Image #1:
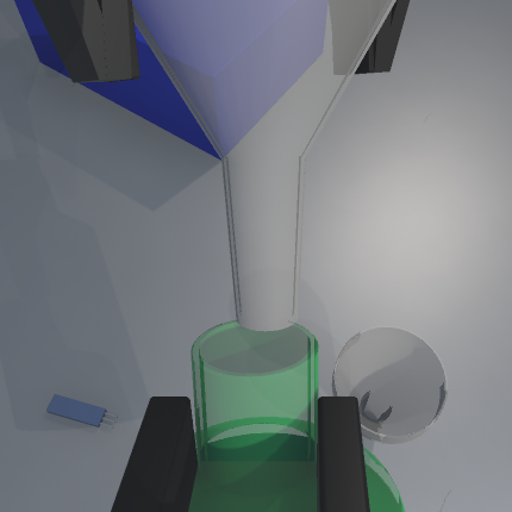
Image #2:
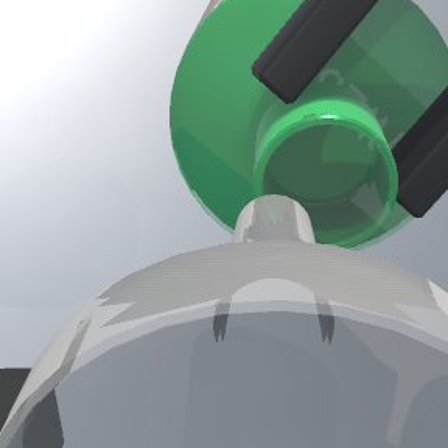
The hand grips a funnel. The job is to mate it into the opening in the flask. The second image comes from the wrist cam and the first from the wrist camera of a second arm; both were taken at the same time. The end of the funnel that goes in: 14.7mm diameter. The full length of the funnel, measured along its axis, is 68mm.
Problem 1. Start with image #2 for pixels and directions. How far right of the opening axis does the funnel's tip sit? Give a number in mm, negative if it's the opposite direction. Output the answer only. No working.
-8.4

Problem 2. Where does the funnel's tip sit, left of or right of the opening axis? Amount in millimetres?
left, 8.4 mm

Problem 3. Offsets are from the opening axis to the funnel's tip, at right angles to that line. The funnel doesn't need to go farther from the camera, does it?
No, it doesn't.

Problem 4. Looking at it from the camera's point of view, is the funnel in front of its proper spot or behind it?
behind
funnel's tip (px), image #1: (267, 317)
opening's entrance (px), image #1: (255, 344)
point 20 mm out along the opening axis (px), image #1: (251, 233)
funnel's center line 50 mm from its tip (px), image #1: (261, 39)
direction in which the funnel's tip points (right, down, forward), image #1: [0.00, 0.96, 0.29]
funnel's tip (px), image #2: (273, 230)
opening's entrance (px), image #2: (325, 187)
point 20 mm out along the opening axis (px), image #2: (334, 240)
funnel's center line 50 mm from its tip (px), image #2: (273, 423)
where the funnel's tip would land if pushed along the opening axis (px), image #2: (273, 230)
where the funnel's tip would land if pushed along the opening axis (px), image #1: (267, 317)
